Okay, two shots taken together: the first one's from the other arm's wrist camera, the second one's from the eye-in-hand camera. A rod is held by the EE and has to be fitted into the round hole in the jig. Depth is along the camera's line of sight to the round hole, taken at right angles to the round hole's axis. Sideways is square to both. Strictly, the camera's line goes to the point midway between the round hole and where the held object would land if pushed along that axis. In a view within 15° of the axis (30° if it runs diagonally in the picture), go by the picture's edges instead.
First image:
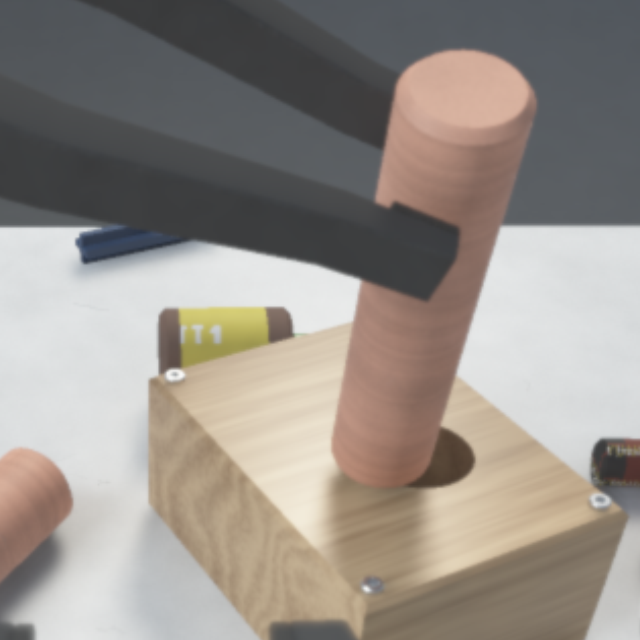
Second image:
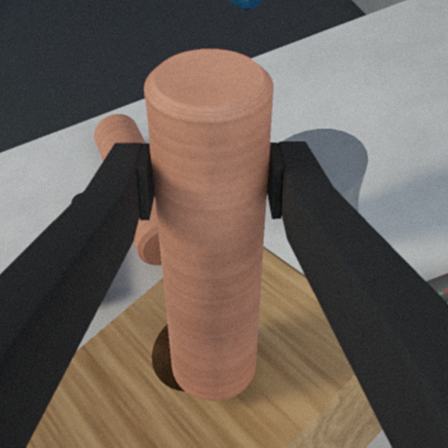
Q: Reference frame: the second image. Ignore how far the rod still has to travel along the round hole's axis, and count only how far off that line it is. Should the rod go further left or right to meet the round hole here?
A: left

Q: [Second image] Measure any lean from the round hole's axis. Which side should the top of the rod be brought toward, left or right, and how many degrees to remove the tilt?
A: Left, 14.7°

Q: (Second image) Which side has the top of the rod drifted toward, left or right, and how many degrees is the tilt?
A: Right, 14.7°

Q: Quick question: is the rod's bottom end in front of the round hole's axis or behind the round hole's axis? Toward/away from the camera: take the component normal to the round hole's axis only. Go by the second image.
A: in front

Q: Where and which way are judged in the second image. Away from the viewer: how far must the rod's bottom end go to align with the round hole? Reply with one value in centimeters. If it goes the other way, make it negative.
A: 1.2
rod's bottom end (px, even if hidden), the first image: (379, 452)
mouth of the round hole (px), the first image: (417, 453)
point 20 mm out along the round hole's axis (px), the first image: (430, 385)
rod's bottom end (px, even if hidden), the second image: (214, 365)
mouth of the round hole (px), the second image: (195, 348)
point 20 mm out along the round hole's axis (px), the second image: (175, 313)
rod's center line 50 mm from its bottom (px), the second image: (212, 253)
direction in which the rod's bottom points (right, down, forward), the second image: [0.00, 0.75, 0.66]
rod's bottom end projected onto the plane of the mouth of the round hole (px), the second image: (217, 371)
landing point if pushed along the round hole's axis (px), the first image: (377, 465)

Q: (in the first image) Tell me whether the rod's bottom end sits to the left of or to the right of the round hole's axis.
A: left

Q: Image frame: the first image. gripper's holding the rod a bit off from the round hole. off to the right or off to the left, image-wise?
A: to the left
